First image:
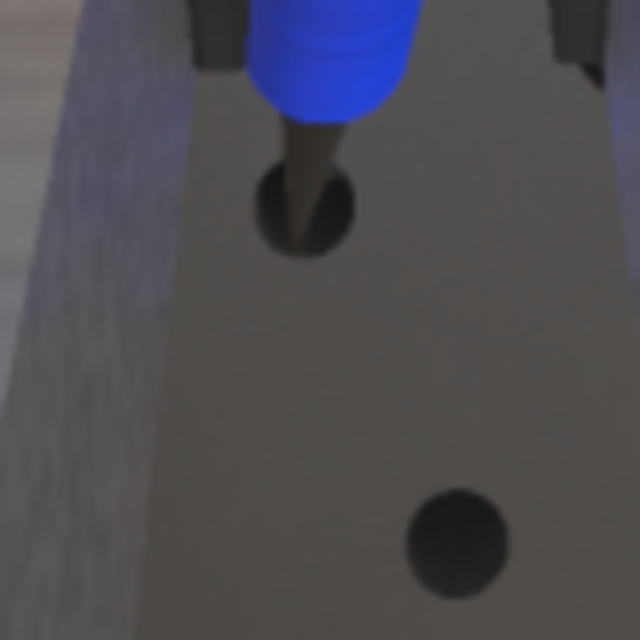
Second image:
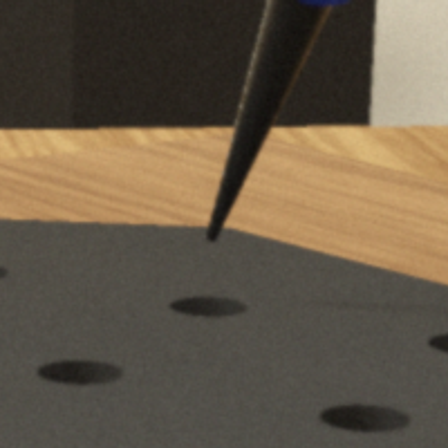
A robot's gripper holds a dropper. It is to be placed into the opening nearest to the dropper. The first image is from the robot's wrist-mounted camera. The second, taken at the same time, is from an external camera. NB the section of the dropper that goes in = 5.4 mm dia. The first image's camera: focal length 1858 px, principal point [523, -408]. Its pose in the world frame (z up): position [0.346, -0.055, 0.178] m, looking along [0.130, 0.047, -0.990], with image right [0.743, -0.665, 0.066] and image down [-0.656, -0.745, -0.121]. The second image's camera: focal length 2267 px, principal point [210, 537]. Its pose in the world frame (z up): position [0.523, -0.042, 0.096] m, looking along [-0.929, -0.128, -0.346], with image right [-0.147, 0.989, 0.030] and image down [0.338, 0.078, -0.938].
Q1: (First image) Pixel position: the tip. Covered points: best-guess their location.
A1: [297, 227]

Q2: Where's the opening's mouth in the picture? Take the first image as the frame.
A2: [304, 206]

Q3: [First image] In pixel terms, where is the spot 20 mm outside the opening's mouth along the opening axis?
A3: [287, 276]

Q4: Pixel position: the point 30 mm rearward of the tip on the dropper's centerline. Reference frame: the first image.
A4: [327, 39]

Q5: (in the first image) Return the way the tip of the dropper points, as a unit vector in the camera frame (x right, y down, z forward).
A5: [-0.15, 0.60, 0.78]

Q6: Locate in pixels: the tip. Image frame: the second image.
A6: [211, 237]

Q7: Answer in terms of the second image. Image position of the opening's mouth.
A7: [208, 306]

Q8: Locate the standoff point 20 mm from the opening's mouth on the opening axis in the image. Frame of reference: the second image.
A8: [215, 86]

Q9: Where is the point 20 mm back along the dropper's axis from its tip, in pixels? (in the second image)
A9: [277, 62]

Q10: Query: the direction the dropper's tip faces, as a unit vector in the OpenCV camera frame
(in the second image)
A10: [-0.28, 0.65, 0.71]

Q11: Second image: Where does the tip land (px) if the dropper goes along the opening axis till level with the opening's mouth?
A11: [209, 306]

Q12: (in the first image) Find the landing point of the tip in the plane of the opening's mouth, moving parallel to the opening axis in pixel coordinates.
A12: [302, 207]

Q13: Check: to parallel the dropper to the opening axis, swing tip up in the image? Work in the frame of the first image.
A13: yes

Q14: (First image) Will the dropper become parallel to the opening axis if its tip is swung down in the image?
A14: no

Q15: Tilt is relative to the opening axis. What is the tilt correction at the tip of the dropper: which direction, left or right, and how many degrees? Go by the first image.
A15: Right, 5°

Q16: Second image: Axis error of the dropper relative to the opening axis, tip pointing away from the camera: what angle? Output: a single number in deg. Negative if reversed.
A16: 27

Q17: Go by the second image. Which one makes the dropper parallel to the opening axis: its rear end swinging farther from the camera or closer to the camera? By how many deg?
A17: farther, 27°

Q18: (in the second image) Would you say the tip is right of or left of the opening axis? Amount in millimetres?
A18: 0.0 mm
